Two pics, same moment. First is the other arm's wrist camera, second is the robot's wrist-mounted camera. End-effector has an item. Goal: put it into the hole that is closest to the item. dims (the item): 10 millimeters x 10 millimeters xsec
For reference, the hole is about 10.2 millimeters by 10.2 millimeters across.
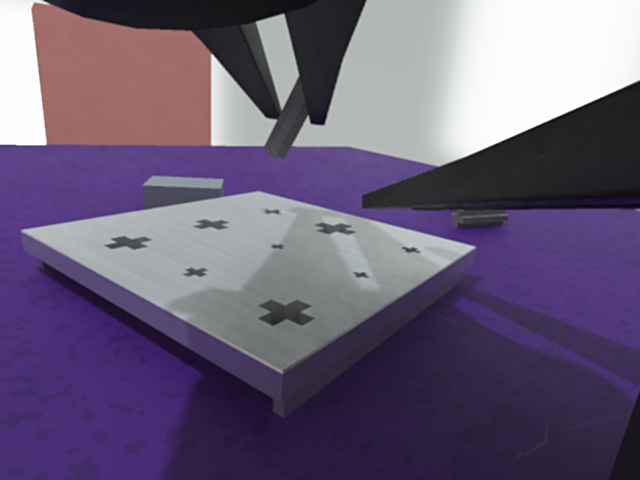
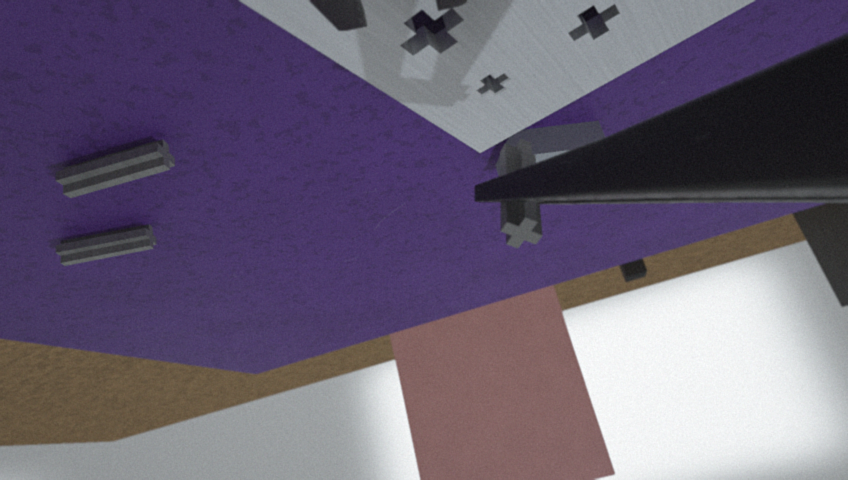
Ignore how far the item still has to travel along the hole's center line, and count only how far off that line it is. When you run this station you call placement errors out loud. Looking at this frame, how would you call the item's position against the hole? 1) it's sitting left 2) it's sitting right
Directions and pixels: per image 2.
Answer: 2

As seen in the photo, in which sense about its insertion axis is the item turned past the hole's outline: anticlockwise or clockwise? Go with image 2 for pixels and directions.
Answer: anticlockwise

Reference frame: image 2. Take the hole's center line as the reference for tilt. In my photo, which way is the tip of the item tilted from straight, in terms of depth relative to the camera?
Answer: Away from the camera

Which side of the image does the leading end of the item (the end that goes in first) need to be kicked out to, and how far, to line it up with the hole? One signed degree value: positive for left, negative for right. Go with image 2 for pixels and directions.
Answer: 9°

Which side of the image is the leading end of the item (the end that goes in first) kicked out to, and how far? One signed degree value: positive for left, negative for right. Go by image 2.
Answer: -9°
